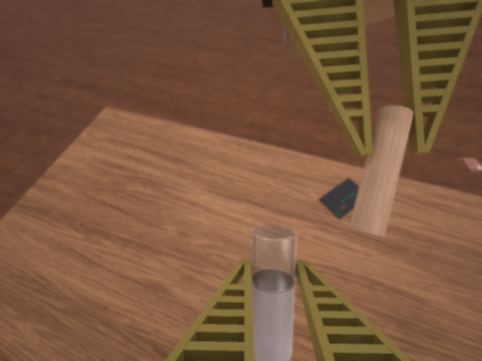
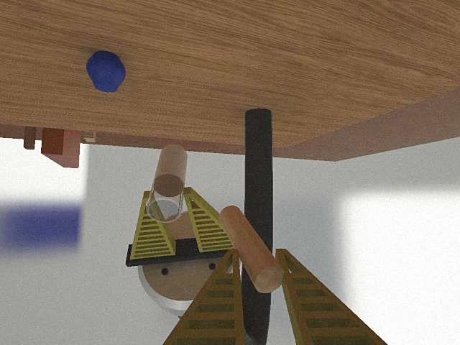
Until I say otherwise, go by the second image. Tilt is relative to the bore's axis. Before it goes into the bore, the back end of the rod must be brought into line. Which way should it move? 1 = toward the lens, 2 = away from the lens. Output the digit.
2
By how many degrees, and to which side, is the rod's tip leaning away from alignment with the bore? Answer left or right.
12 degrees, left
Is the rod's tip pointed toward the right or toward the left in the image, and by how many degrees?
Toward the left, 12°
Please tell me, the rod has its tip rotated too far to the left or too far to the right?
Too far to the left.
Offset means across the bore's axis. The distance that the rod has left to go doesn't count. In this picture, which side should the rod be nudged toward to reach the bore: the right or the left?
It should be nudged toward the left.
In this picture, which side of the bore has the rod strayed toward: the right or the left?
It has strayed toward the right.
